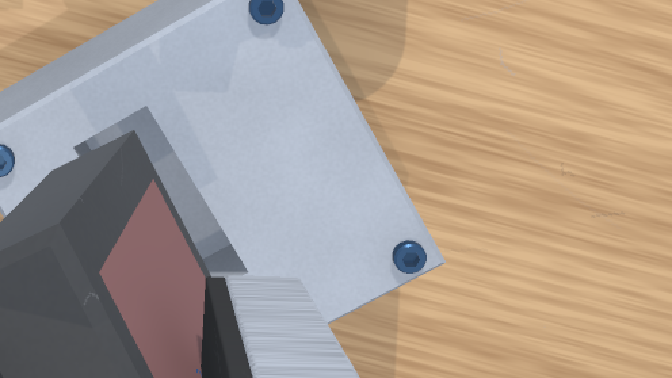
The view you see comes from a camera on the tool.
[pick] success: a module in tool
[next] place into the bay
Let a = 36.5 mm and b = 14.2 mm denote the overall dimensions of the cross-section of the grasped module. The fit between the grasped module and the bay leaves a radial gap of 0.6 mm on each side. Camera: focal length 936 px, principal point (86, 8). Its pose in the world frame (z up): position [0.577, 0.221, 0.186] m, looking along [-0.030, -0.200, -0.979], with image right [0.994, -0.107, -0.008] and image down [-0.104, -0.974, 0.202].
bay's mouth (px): (161, 210)
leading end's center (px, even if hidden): (151, 255)
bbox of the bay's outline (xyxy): [72, 105, 248, 310]
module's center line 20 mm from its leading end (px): (127, 307)
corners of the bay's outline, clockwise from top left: (72, 147), (146, 105), (248, 272), (176, 310)
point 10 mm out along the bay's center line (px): (165, 234)
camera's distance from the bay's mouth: 17.7 cm
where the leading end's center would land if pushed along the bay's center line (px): (141, 179)
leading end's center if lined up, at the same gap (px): (175, 292)

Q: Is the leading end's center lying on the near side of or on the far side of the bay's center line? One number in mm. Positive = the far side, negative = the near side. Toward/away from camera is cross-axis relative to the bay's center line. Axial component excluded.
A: -6.6

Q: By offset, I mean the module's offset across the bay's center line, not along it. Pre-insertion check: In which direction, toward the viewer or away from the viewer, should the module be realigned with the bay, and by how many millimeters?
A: Away from the viewer, 6.6 mm

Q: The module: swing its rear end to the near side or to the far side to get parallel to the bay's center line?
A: far side

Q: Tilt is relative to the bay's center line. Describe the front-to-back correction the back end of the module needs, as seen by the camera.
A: Leaning away from the camera

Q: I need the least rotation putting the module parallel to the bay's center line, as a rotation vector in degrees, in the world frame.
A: [8, 12, 0]

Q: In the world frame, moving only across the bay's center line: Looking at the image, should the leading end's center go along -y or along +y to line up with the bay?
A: -y

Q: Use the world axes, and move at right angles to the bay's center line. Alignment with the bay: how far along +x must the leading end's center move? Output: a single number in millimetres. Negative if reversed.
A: 3.1

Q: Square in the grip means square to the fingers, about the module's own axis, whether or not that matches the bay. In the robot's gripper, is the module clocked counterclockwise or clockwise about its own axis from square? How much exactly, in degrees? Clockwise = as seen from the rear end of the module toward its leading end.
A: 30 degrees counterclockwise

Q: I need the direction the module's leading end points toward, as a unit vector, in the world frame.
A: [0.20, -0.13, -0.97]

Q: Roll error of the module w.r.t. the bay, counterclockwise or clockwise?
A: clockwise

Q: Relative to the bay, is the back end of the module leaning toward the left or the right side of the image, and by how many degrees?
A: Toward the left side, 11 degrees
